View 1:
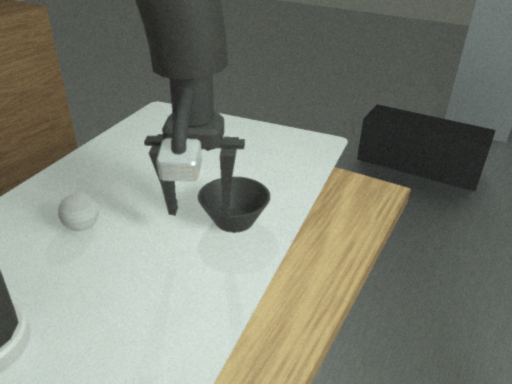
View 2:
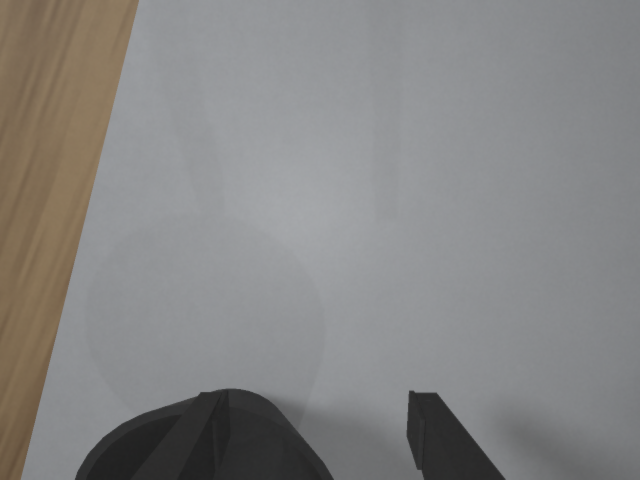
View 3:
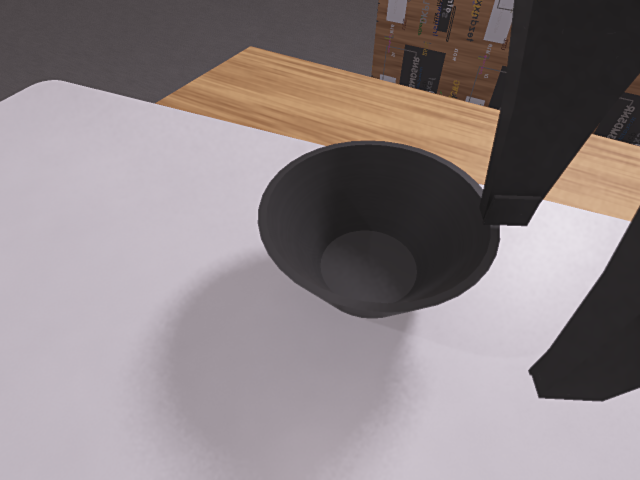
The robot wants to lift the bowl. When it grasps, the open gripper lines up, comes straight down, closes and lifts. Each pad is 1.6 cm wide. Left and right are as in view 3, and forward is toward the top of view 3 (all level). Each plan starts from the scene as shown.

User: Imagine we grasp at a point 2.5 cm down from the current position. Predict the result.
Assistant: A finger hits the bowl on the way in.

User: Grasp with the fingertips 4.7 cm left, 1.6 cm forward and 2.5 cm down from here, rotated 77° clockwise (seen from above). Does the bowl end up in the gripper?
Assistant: No
